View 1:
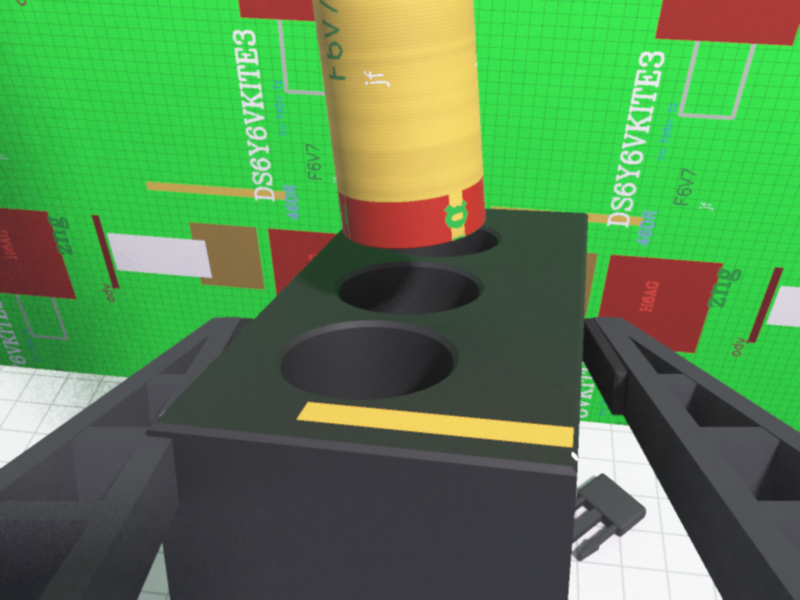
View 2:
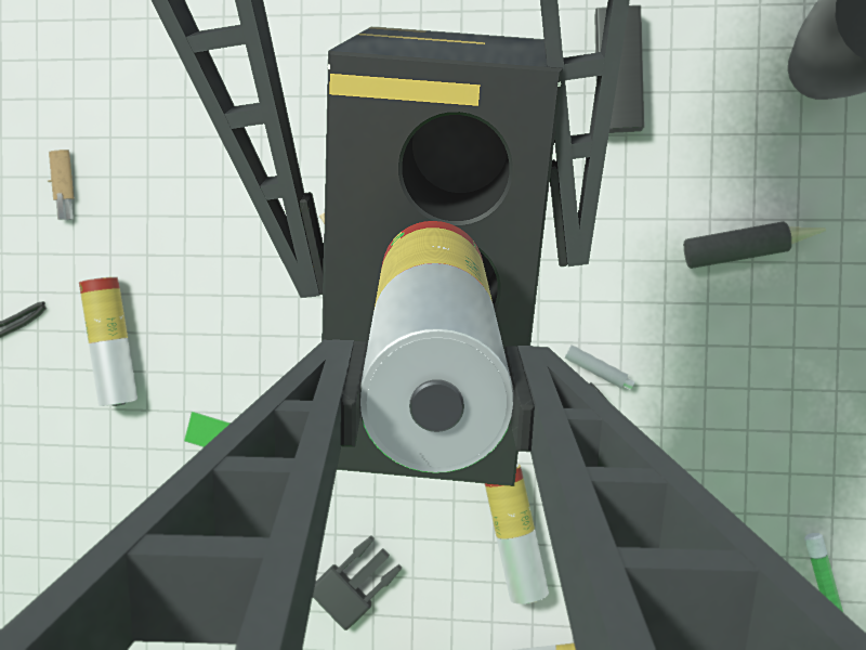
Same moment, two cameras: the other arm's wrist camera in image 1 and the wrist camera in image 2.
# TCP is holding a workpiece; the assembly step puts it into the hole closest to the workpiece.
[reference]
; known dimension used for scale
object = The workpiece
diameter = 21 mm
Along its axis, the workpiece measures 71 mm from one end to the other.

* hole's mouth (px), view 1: [408, 285]
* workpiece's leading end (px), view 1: [414, 224]
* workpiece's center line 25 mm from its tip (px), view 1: [397, 48]
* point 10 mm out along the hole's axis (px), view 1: [408, 226]
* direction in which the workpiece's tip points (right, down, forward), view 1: [0.10, 0.91, 0.41]
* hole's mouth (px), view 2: [446, 289]
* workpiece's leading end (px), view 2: [432, 270]
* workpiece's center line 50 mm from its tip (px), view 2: [435, 353]
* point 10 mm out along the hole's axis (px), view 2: [443, 305]
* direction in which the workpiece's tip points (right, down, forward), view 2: [-0.01, -0.31, 0.95]
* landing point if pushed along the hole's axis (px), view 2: [436, 251]
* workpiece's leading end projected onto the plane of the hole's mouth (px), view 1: [414, 306]
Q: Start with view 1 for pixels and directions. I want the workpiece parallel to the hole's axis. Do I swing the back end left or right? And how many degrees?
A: right, 4.8°
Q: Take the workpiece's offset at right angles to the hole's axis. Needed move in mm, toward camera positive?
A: -9.0 mm
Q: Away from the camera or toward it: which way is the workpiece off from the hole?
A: toward
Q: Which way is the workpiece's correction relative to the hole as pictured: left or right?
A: Left
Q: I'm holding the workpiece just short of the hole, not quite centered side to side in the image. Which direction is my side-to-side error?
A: Rightward.
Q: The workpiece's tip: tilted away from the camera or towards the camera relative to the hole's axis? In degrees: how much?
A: away, 3.2°
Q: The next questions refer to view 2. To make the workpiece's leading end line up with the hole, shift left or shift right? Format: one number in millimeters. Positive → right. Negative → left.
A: 3.6
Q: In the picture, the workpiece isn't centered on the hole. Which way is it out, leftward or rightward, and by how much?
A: Leftward, 3.6 mm
